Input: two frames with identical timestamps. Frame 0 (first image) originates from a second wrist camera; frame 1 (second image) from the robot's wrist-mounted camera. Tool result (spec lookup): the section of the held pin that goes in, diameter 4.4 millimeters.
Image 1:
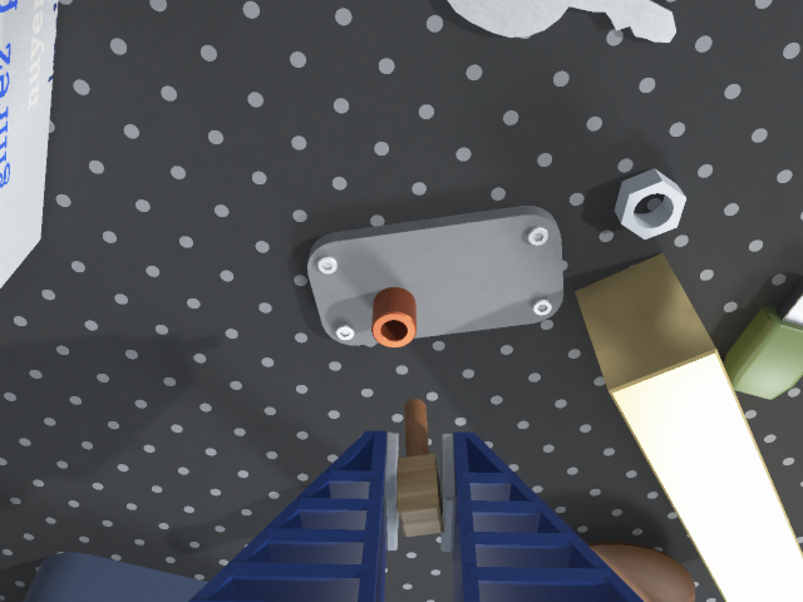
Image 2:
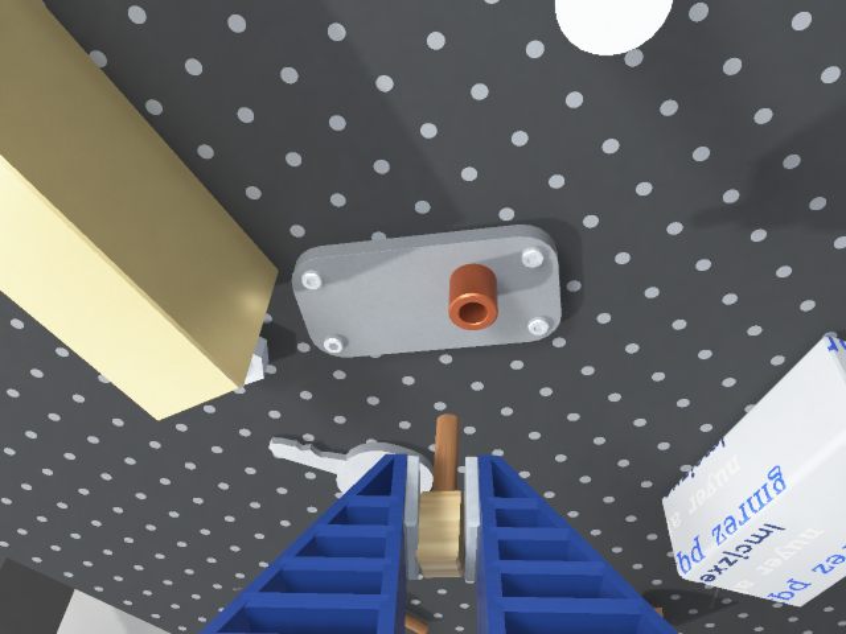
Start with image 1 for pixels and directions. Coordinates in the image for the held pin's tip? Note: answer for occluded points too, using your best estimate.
[415, 407]

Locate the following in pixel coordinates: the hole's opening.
[394, 330]

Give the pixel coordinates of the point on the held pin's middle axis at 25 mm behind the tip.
[420, 501]

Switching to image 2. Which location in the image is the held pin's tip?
[448, 421]

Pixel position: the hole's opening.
[473, 313]

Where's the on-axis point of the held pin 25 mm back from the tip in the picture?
[441, 542]

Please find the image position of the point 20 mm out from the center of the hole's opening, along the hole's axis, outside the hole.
[473, 381]

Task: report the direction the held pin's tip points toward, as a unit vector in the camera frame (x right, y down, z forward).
[0.07, -0.71, 0.70]

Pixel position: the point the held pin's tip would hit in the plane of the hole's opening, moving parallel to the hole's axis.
[451, 320]

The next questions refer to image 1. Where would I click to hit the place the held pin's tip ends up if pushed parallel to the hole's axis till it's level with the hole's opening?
[413, 323]

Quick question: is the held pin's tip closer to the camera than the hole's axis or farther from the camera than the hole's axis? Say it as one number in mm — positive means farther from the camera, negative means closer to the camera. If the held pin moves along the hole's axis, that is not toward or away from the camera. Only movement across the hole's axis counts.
-2.3

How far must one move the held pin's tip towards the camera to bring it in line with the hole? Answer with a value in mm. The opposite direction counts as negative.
-2.3

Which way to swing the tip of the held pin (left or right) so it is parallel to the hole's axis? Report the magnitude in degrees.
right, 1.4 deg

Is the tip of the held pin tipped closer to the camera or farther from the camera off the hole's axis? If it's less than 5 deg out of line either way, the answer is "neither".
neither

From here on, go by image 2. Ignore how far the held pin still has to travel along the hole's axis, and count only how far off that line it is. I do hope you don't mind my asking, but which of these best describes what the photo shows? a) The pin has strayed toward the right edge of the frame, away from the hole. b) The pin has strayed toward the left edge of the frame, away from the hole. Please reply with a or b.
b

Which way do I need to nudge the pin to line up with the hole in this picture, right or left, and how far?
Right, 4.7 mm
